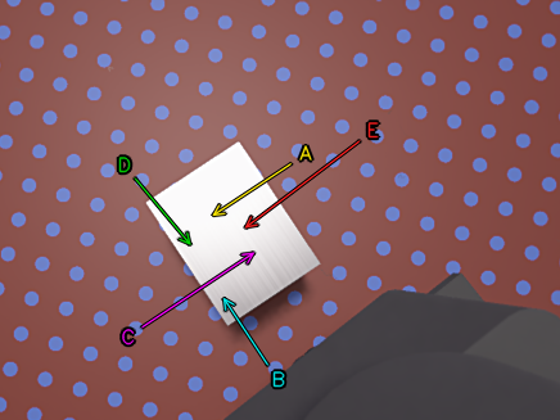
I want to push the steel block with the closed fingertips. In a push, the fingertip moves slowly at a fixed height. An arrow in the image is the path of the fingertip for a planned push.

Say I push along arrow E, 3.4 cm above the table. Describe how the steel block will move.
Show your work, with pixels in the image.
The push goes from (359, 141) to (246, 227).
In the image, it goes mostly left.
The center of mass is at (233, 237).
The push's line passes through the center of mass.
Pushing left, through the center of mass, slides it with almost no turn.
Answer: It slides along with almost no turn.
